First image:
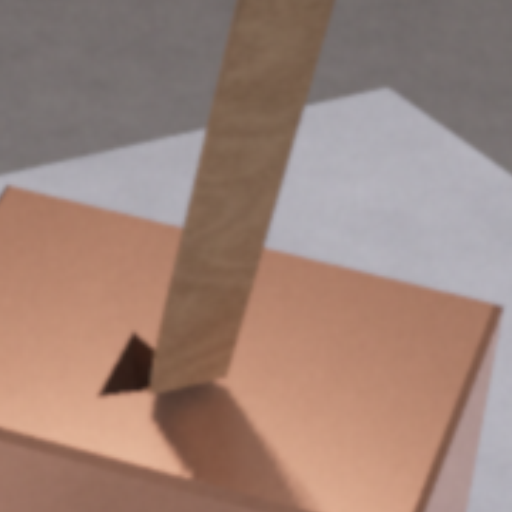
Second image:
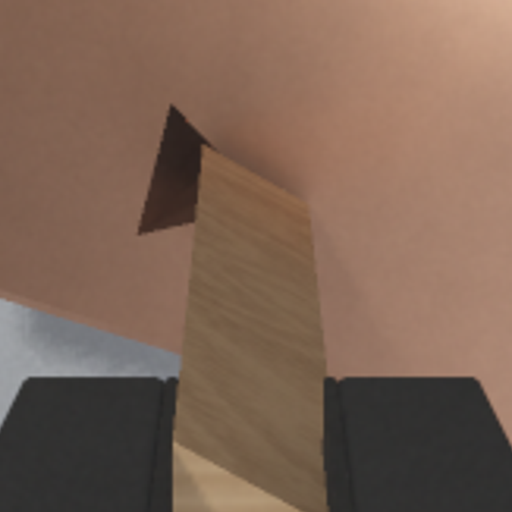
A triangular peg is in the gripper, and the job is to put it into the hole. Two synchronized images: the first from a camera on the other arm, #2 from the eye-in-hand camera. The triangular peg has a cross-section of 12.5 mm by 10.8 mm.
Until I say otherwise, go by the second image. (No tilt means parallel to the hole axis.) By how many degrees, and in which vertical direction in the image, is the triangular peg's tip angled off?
2.4° up
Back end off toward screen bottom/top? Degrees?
Toward screen bottom, 2.4°
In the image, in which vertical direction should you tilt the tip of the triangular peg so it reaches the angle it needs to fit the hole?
Down
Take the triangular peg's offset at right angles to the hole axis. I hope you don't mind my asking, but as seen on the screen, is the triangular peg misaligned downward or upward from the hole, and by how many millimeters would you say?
Downward, 1.7 mm
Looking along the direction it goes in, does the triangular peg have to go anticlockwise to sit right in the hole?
No
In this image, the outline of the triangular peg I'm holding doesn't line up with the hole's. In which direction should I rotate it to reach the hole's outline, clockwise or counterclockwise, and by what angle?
Clockwise, 14.7°.
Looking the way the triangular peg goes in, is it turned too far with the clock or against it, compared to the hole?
Against it
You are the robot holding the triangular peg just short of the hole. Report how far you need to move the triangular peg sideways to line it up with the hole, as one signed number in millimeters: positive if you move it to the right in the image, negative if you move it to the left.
-5.4 mm
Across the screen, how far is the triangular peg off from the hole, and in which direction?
5.4 mm to the right
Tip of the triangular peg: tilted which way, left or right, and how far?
10.2° to the left
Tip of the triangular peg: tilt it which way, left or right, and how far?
10.2° to the right
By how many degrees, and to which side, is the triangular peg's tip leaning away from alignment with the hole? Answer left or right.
10.2 degrees, left
